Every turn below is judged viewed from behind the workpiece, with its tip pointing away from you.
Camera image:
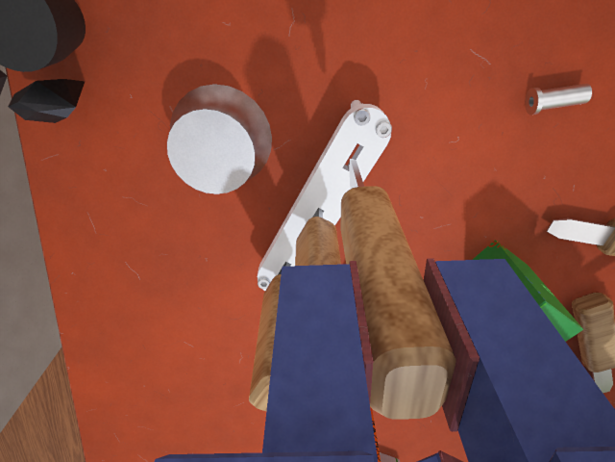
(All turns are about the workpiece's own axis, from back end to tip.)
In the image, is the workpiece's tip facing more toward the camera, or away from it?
Away
